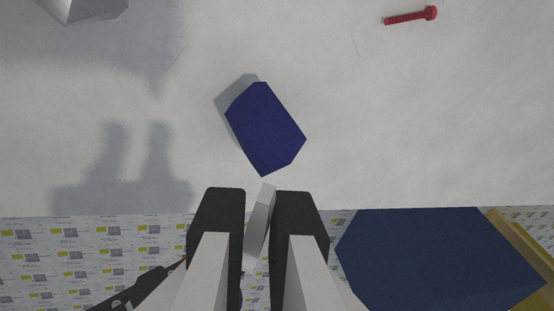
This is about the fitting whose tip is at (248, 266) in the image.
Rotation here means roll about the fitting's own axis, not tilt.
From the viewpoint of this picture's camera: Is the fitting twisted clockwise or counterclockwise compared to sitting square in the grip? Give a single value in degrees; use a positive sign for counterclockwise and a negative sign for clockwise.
-16
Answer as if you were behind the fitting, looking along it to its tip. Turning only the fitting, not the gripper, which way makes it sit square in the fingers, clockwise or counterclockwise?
Counterclockwise
